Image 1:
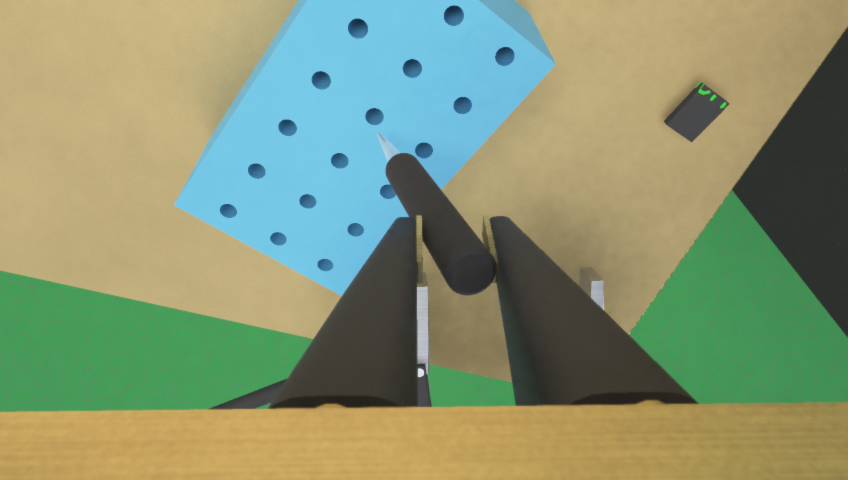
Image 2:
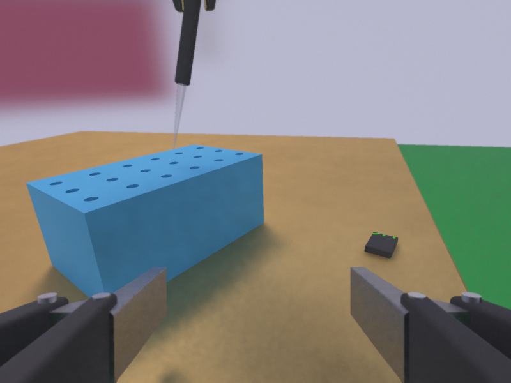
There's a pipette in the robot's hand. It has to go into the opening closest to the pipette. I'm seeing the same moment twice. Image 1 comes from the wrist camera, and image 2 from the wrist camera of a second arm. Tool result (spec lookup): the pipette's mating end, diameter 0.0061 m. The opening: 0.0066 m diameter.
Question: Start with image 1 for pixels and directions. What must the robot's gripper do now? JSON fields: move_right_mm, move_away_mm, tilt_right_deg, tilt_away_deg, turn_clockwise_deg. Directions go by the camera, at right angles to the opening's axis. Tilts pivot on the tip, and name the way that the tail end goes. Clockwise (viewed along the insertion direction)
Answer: {"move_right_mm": -1.9, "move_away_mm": -1.1, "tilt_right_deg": -10, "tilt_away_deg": 14, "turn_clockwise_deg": 0}

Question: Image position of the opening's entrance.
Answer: [374, 116]

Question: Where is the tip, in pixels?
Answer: [378, 133]

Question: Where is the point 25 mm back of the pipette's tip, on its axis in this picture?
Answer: [391, 152]

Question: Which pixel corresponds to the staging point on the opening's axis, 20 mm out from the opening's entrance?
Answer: [372, 142]

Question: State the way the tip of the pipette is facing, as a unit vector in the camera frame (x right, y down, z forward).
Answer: [-0.22, -0.38, 0.90]

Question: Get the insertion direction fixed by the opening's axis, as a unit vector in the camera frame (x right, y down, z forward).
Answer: [-0.02, -0.58, 0.81]

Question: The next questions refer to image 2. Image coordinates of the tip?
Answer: [173, 148]

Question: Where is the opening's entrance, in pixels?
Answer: [173, 163]

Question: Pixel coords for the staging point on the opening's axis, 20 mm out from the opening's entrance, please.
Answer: [169, 134]

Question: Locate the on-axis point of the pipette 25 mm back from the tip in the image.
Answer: [178, 111]

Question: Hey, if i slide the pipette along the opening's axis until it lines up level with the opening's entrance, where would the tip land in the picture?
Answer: [175, 163]

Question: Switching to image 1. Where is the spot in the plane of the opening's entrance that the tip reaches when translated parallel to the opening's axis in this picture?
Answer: [379, 120]

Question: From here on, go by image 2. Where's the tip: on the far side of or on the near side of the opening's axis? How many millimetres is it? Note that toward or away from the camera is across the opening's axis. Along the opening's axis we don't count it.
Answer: 1.8 mm to the near side

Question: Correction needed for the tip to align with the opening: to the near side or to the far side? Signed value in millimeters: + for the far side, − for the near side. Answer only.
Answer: 1.8
